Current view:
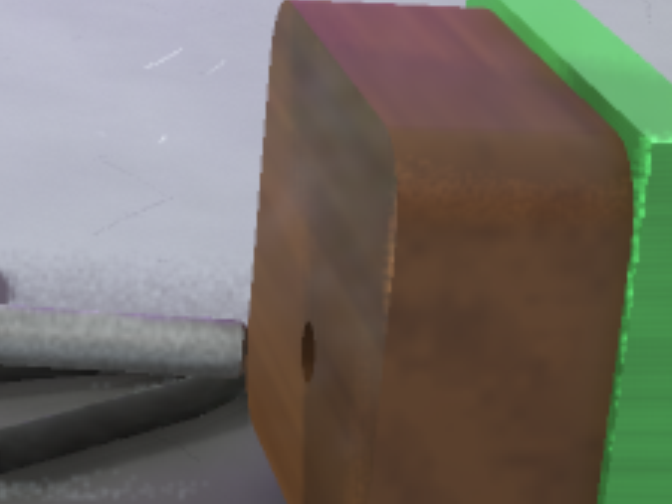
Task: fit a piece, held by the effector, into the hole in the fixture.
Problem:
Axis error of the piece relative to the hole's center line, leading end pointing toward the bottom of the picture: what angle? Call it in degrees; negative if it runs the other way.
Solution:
+3.4
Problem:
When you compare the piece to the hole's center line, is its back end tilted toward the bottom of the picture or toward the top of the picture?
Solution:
up
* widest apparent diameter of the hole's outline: 62 px
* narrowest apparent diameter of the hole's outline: 13 px
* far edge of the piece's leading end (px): (242, 350)
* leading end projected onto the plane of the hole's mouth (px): (307, 350)
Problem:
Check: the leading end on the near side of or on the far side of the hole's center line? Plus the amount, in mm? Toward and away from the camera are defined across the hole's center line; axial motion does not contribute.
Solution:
1 mm to the far side
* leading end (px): (244, 349)
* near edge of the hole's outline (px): (314, 352)
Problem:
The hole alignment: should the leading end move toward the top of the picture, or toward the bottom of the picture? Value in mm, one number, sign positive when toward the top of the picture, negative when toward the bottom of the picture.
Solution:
0
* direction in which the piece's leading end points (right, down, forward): [0.97, 0.07, 0.22]
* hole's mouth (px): (308, 352)
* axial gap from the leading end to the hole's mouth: 8 mm
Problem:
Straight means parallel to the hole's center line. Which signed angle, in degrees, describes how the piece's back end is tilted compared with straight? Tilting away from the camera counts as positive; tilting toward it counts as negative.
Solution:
+4.7°
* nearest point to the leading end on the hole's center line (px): (245, 352)
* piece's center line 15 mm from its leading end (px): (120, 342)
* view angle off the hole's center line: 77.7°
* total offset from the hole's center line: 1 mm
